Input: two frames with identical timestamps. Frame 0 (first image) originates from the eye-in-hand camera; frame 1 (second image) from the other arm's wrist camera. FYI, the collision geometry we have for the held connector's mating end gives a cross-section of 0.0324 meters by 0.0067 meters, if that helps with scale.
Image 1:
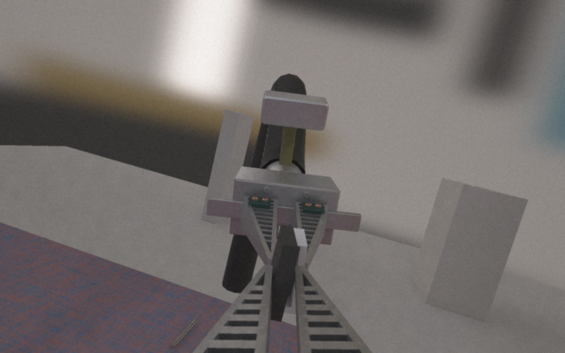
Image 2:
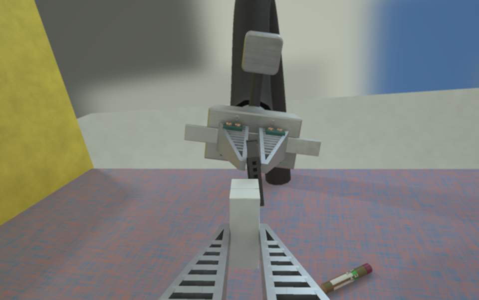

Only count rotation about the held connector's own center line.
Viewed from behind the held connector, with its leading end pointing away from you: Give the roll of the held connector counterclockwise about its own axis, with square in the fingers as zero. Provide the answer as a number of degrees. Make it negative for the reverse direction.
-12.9
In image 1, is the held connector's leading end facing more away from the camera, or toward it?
Away
